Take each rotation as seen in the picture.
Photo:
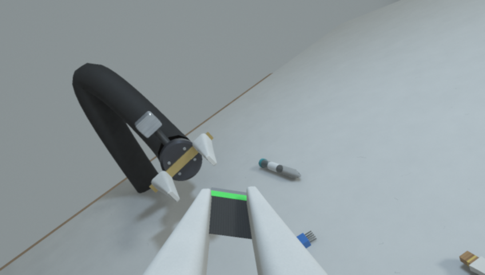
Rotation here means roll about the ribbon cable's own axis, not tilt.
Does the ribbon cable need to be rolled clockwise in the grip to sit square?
No
